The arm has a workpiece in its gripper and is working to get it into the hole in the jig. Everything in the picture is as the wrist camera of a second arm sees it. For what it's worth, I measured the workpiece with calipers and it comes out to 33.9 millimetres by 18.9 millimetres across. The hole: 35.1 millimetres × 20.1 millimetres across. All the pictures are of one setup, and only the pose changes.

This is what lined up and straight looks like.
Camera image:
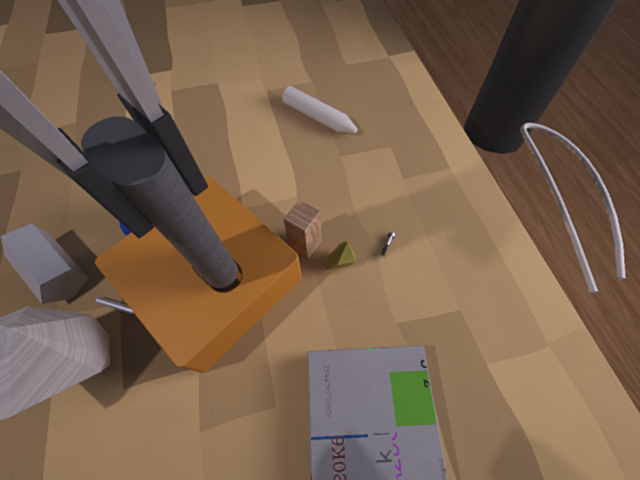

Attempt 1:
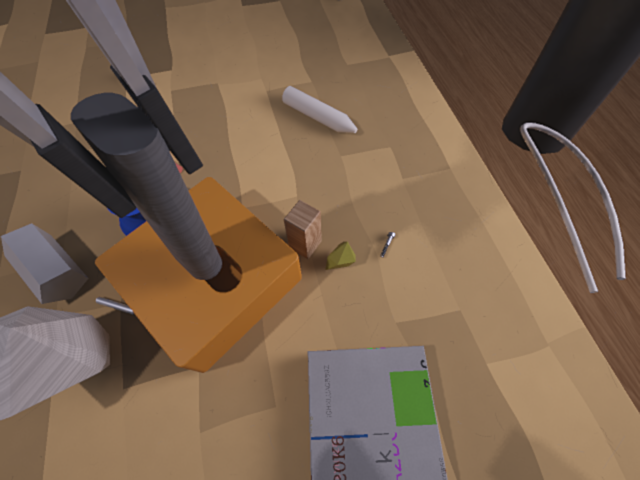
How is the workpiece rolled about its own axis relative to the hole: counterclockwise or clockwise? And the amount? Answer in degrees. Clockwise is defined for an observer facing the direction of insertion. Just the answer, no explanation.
counterclockwise, 2°
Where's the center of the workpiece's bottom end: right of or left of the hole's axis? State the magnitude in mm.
left, 9.2 mm
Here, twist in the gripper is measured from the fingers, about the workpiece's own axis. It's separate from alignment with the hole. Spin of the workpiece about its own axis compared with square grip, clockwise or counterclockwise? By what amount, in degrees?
counterclockwise, 9°
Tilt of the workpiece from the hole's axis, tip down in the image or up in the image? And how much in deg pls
down, 3°

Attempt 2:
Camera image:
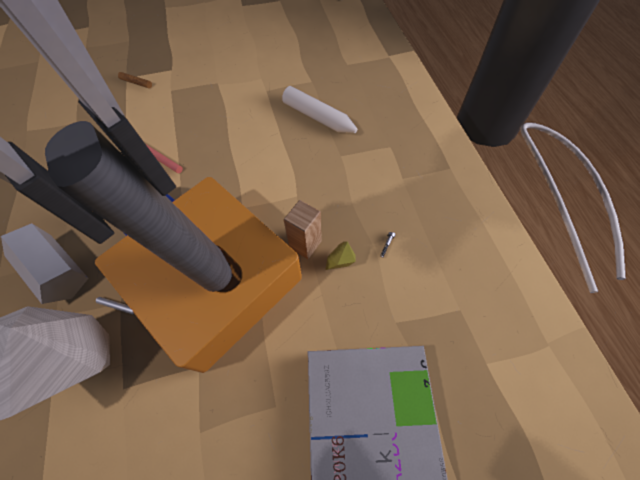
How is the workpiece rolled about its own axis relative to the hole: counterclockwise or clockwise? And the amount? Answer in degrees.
clockwise, 13°
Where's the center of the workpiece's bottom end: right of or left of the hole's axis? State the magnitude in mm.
left, 2.0 mm
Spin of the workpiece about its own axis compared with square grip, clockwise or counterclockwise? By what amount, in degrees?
clockwise, 13°
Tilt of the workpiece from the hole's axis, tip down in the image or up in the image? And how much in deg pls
down, 2°

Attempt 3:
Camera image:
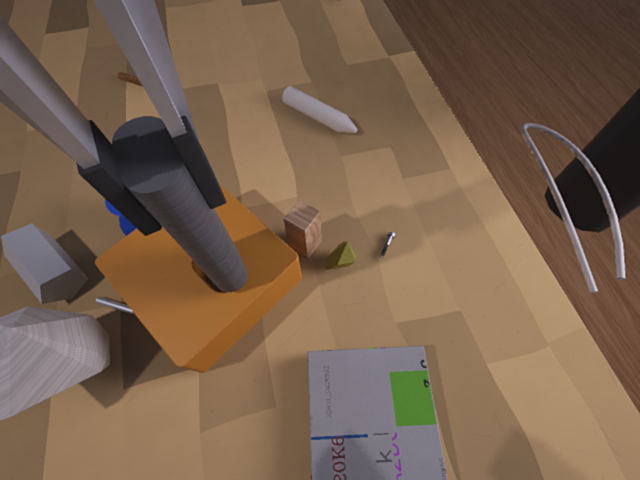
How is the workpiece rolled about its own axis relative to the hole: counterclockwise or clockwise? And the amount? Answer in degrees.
clockwise, 20°
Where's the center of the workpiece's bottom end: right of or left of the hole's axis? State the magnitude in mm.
right, 7.8 mm
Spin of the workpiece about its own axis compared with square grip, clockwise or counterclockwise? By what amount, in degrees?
0°
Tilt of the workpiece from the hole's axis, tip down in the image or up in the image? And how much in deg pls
0°

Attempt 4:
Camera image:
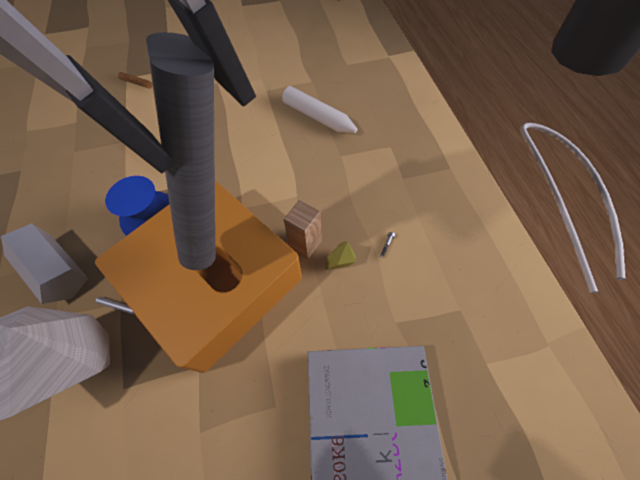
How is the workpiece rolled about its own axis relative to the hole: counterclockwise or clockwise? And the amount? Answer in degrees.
clockwise, 25°
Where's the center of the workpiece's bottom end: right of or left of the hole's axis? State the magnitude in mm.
left, 5.2 mm
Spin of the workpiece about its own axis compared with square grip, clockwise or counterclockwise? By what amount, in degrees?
clockwise, 17°
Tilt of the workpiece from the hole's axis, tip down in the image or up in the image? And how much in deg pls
down, 16°

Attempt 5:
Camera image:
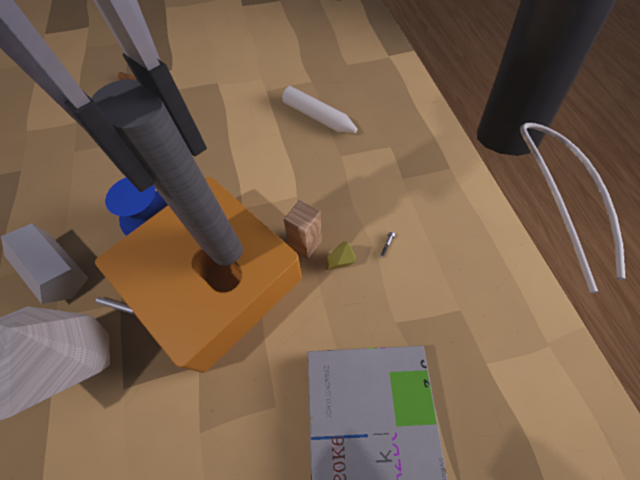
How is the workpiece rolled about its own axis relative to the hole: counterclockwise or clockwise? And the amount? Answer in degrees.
0°
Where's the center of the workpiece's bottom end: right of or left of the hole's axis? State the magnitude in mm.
right, 1.8 mm
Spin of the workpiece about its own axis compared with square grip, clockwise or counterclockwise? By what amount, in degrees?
counterclockwise, 1°
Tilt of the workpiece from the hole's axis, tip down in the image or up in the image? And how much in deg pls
down, 6°

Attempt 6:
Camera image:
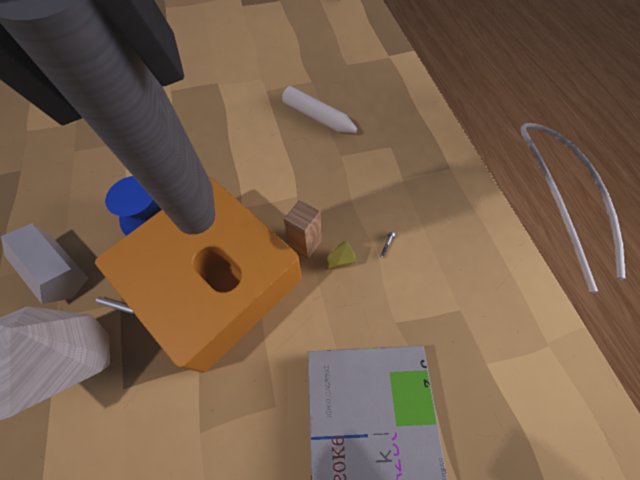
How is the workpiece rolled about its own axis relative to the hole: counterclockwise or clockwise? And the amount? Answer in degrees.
clockwise, 34°
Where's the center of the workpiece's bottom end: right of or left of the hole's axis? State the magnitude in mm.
right, 2.2 mm
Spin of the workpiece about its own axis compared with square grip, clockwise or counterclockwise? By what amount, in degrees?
clockwise, 7°
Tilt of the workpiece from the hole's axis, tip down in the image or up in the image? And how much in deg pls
up, 3°

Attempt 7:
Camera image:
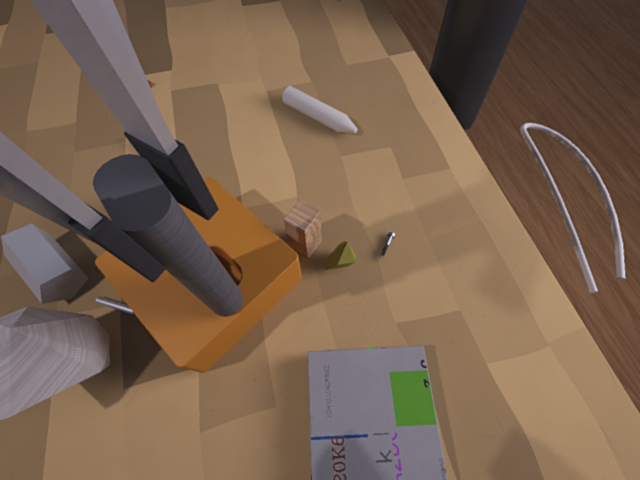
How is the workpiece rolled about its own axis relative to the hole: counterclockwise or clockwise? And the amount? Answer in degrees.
clockwise, 8°
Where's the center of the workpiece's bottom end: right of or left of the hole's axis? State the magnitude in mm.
right, 4.4 mm
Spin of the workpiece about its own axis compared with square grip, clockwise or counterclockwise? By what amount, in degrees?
clockwise, 20°
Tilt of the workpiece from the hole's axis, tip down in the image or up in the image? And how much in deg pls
down, 1°
